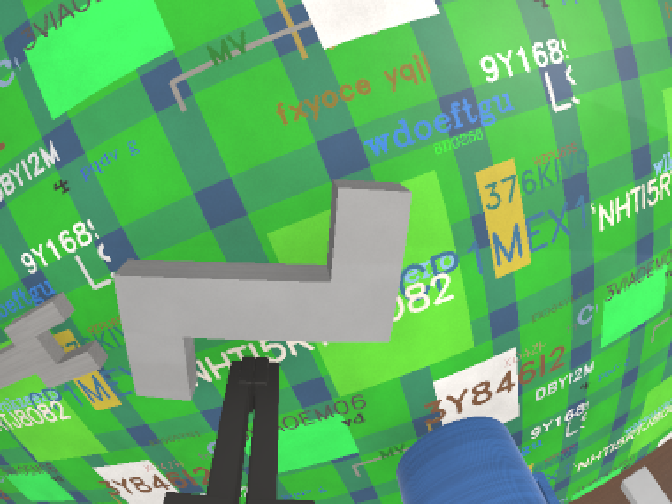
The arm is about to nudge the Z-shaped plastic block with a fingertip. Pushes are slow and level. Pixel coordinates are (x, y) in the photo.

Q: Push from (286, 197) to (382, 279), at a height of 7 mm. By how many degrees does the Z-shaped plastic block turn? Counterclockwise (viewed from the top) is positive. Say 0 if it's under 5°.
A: -25
